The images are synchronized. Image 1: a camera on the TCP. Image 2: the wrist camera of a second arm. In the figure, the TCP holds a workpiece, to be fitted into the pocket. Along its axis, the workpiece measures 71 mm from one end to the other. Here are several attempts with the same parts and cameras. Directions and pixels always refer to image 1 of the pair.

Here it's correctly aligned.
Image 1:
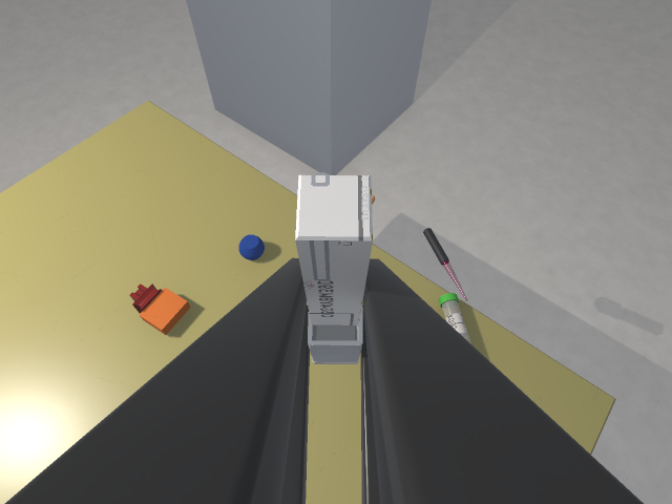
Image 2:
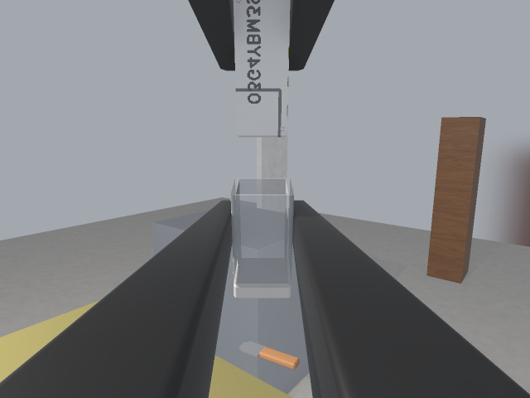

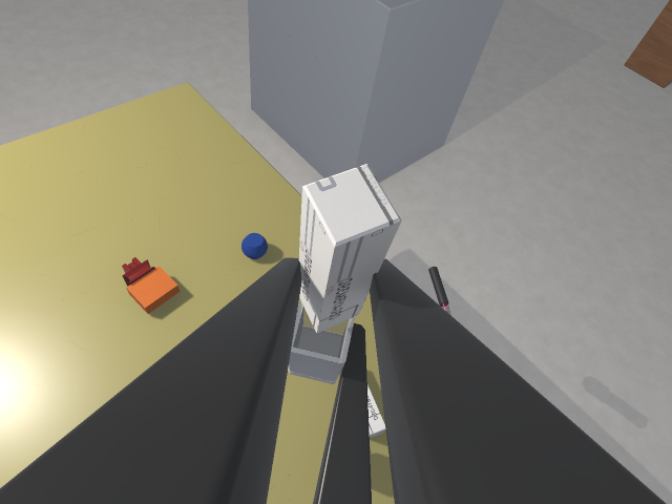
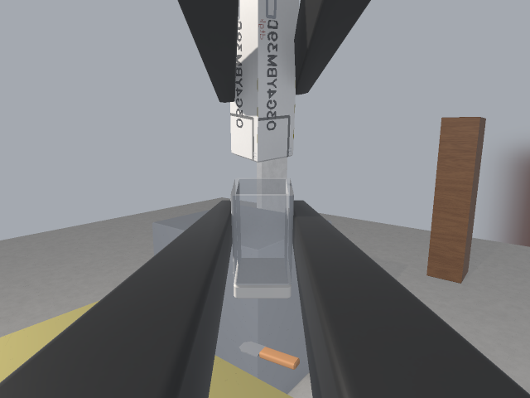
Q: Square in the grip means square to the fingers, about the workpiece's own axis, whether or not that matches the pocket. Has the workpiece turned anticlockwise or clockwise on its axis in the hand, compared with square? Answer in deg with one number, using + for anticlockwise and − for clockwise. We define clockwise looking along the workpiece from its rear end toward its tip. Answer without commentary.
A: 26
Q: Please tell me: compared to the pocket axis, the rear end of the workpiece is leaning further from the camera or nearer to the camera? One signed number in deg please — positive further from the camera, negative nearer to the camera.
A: -1
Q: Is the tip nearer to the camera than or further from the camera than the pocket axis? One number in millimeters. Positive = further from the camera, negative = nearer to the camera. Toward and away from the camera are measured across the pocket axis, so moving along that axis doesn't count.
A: 6.4
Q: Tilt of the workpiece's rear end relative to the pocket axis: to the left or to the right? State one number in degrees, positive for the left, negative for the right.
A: -1
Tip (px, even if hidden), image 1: x=327, y=304
